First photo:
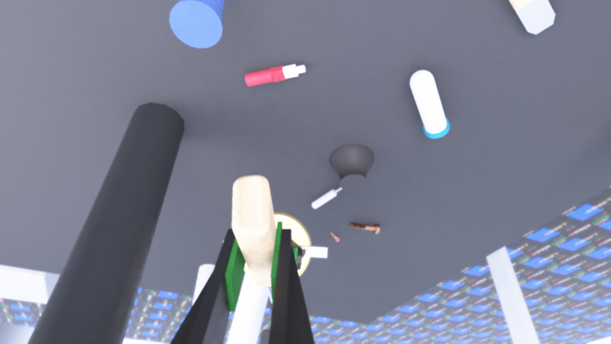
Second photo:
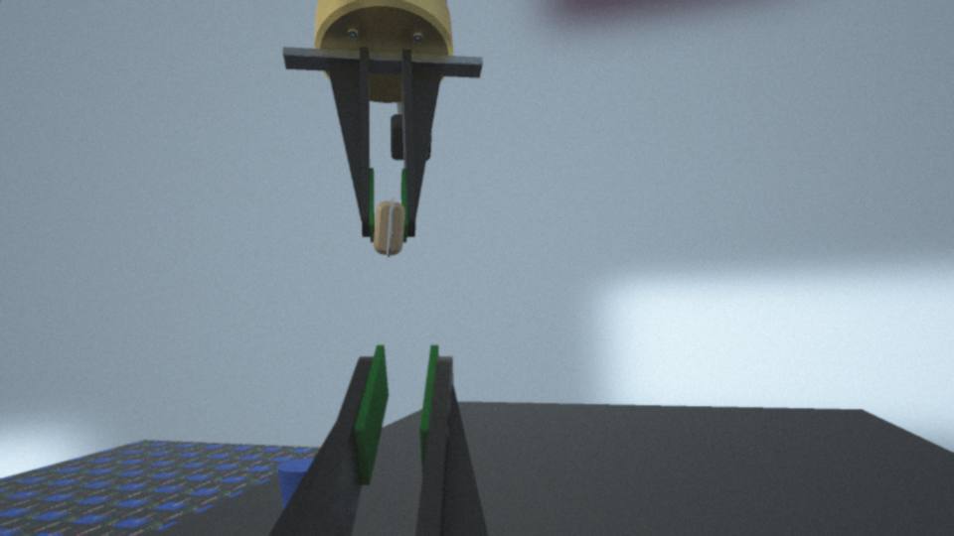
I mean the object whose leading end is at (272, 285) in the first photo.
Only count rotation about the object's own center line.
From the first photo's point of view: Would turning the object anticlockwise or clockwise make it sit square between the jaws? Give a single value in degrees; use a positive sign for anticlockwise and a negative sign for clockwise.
-5

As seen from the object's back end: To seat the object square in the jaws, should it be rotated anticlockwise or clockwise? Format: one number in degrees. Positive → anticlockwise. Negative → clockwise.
-5

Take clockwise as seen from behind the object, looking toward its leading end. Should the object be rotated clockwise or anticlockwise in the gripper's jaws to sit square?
clockwise

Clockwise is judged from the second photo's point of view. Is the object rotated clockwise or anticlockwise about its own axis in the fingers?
clockwise
